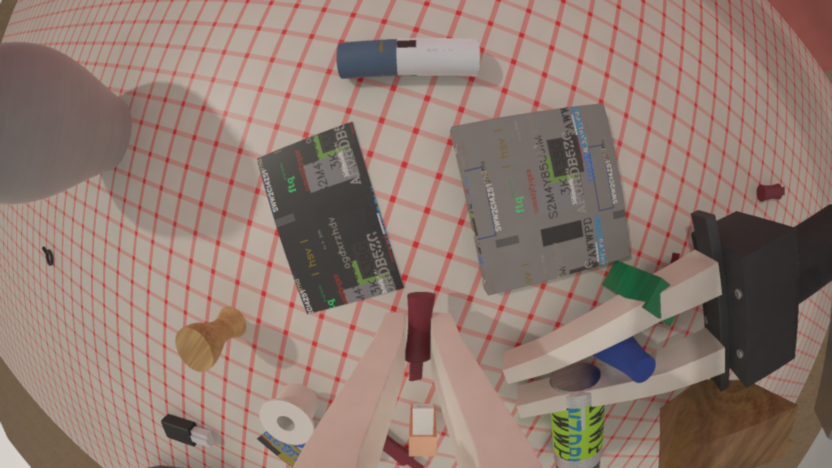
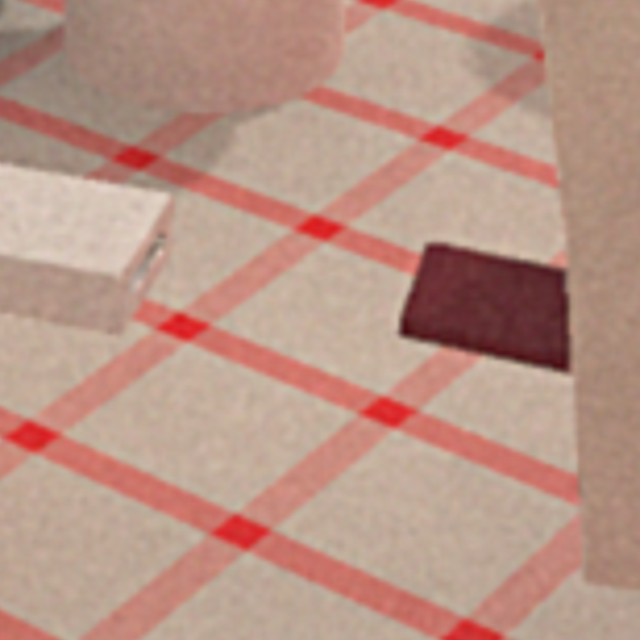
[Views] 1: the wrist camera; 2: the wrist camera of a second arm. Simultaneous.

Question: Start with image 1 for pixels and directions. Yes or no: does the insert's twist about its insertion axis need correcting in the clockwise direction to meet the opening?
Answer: Yes
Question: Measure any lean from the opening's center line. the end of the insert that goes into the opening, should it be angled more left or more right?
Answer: right
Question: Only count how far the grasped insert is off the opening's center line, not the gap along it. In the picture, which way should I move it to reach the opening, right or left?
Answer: right
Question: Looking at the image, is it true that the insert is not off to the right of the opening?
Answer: Yes
